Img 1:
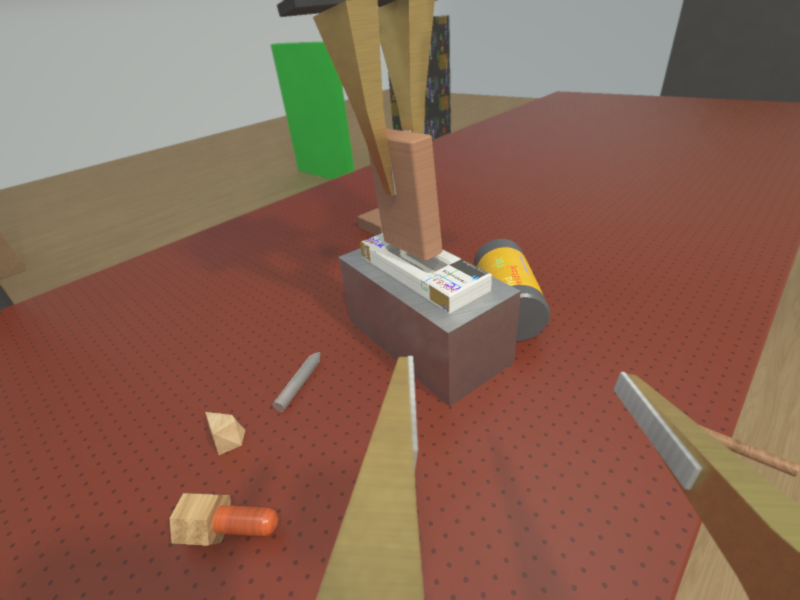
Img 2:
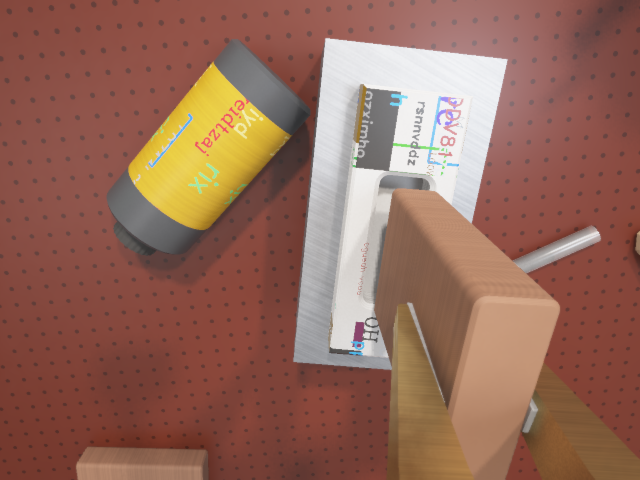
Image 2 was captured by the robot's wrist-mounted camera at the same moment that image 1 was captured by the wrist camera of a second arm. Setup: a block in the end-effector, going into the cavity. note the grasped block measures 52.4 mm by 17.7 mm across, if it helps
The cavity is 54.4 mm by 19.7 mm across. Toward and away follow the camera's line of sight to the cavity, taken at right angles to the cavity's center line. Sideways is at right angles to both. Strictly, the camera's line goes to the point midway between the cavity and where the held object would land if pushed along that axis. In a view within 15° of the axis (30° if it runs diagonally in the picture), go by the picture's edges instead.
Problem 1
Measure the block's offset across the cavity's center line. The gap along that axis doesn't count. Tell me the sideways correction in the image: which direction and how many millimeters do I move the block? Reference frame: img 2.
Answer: Left, 1.1 mm
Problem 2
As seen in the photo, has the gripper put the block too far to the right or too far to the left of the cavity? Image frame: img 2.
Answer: It has put it too far to the right.
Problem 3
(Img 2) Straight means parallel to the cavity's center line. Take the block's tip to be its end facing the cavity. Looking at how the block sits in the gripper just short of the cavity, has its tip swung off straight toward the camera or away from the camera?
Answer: Its tip has swung 3° toward the camera.
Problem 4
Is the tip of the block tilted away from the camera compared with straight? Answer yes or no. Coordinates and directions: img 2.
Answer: no
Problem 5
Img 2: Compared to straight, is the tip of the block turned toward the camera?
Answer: Yes
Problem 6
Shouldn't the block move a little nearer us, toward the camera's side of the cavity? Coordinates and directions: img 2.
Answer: Yes
